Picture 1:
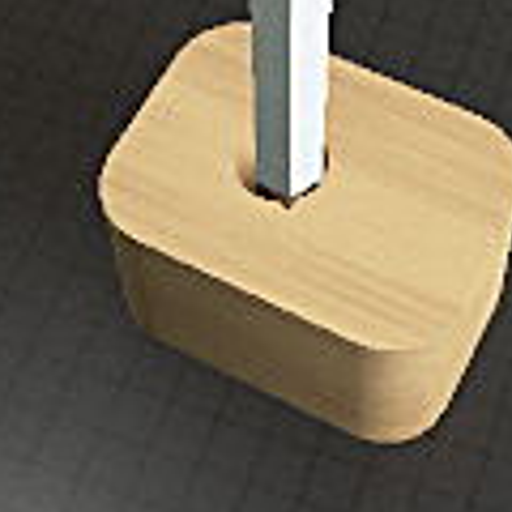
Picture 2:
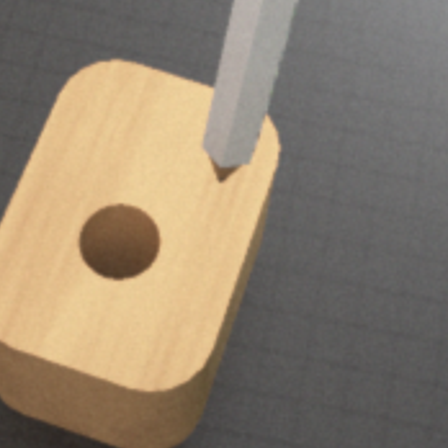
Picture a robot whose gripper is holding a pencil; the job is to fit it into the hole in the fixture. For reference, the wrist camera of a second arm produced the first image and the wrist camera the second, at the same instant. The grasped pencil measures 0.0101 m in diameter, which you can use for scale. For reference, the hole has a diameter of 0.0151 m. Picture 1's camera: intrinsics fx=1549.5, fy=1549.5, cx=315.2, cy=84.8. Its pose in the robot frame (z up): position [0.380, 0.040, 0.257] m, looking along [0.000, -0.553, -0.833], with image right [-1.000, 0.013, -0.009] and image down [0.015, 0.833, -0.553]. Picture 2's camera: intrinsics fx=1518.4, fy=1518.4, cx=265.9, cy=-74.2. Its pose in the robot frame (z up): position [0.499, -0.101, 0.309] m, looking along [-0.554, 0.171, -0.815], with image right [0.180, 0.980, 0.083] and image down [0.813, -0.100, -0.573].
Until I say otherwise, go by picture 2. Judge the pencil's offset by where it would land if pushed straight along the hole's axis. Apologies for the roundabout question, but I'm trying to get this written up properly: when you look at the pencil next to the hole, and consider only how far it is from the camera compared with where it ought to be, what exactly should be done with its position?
Move it closer to the camera
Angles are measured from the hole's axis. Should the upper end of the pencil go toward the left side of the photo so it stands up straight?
Yes
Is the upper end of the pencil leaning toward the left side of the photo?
No
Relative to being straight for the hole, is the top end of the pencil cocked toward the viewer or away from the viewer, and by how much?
Away from the viewer, 2°
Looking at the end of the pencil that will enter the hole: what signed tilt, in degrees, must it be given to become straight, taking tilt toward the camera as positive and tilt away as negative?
-2°
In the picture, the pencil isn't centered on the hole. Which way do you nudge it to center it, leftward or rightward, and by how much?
Leftward, 17.3 mm
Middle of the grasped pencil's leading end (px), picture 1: (287, 206)
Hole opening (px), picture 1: (281, 160)
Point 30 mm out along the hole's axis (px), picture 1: (275, 52)
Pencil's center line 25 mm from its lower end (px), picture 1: (288, 123)
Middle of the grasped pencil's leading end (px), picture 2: (220, 180)
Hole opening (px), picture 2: (119, 241)
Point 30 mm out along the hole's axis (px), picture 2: (120, 169)
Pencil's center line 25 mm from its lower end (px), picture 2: (238, 109)
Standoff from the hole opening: 17.4 mm
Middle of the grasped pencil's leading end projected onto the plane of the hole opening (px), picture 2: (215, 221)
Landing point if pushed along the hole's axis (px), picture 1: (290, 262)
